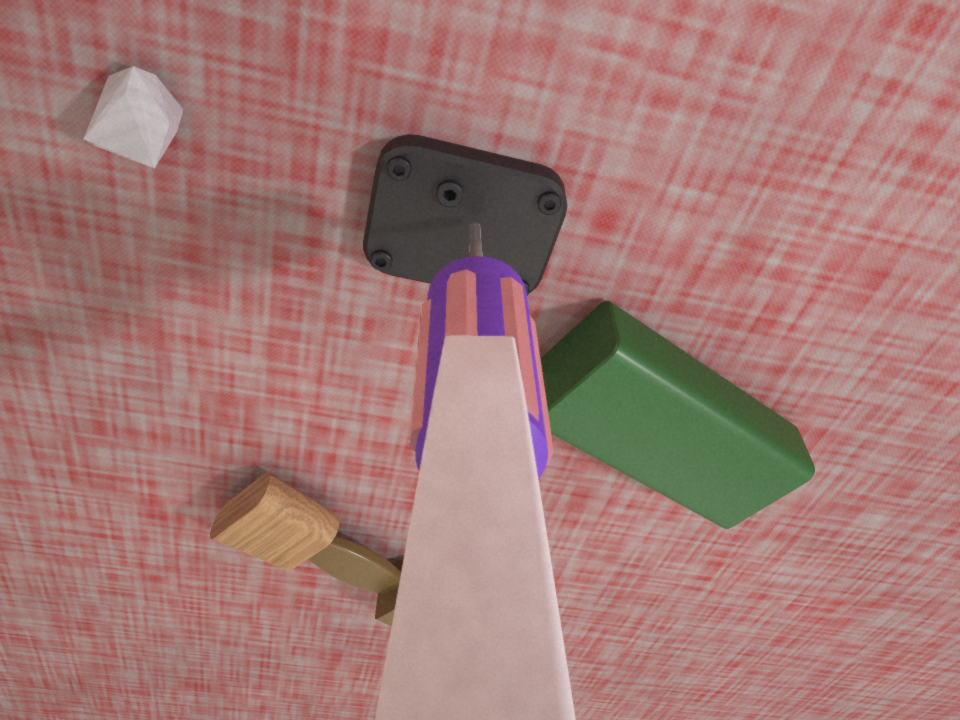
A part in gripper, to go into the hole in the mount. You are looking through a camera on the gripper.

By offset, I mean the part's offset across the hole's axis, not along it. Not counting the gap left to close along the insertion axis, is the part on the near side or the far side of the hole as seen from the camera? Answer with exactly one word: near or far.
far

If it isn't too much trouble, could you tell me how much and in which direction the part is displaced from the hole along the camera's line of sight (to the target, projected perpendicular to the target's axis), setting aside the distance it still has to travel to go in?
7 mm away from the camera

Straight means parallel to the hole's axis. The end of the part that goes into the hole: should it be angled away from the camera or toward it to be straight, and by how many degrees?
Toward the camera, 5°

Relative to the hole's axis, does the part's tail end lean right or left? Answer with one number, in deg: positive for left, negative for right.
-1
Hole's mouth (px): (449, 196)
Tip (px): (475, 227)
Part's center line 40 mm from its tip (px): (477, 315)
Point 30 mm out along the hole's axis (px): (444, 266)
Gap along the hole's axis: 2 mm
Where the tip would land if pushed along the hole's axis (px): (475, 222)
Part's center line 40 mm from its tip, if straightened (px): (473, 329)
